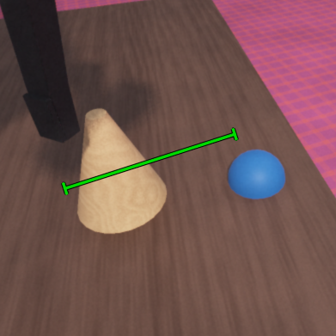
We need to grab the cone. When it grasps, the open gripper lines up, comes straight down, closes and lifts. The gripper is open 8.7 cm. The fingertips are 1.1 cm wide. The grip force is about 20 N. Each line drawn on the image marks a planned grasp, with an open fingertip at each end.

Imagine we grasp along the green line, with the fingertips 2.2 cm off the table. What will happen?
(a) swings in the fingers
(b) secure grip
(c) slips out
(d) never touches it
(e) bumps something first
b
